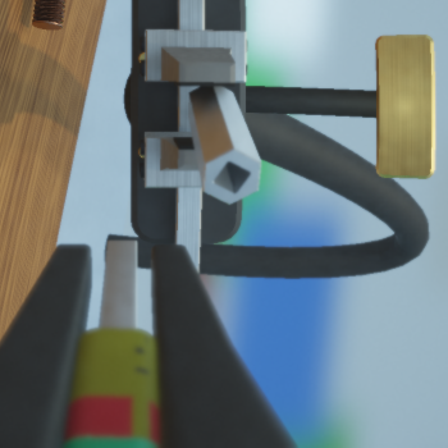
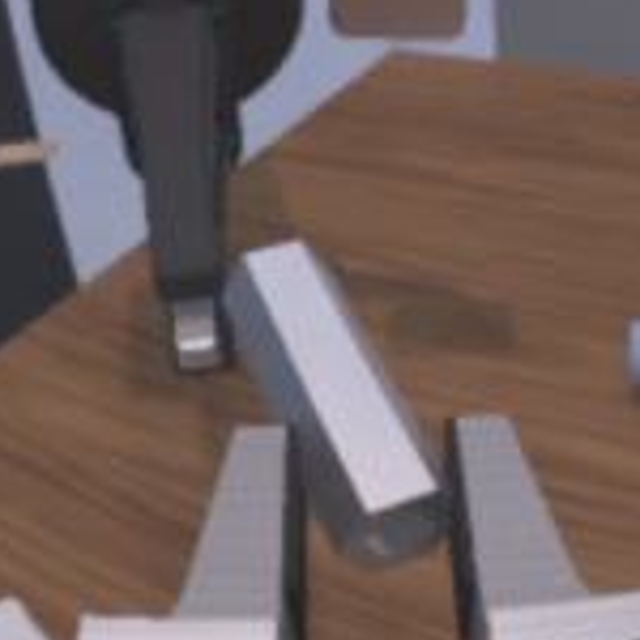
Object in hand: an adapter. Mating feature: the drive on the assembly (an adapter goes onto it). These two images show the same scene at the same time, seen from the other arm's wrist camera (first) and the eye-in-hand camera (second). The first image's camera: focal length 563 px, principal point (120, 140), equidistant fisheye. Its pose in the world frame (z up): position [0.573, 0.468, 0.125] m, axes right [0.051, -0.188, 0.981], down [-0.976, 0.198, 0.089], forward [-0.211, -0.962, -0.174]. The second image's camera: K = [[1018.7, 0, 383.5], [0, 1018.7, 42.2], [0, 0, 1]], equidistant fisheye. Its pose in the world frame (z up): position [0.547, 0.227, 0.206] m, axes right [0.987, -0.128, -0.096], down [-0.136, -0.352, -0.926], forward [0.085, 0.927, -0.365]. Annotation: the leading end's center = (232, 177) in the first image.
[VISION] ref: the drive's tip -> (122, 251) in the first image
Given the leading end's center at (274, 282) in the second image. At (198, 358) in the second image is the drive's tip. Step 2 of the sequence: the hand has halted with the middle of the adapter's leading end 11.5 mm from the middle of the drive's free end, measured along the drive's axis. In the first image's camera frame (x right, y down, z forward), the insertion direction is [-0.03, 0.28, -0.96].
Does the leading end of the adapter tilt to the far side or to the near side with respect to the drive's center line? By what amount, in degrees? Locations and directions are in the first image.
10° to the far side

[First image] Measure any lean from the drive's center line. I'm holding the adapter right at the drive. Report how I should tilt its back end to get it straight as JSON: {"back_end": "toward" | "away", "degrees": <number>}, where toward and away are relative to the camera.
{"back_end": "away", "degrees": 10}

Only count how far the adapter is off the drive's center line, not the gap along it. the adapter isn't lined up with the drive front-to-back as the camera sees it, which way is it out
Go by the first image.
forward, toward the camera

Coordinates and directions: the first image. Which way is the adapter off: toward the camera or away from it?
Toward the camera, 8.0 mm.

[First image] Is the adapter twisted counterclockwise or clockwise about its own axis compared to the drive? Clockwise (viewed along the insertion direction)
counterclockwise

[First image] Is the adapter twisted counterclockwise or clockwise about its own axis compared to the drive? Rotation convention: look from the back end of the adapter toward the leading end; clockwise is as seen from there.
counterclockwise
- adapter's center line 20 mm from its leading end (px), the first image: (220, 138)
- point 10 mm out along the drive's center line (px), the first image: (123, 231)
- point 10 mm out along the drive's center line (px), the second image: (204, 405)
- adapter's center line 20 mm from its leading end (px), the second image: (326, 386)
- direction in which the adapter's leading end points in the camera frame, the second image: [-0.39, -0.46, 0.80]
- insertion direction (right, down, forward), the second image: [-0.22, -0.49, 0.84]
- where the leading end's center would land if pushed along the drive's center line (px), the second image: (263, 228)
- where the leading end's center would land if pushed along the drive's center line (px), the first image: (240, 196)

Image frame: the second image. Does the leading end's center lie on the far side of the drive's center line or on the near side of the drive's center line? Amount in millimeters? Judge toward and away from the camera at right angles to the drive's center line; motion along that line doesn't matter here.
25.2 mm to the near side

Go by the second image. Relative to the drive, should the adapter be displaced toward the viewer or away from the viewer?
Away from the viewer
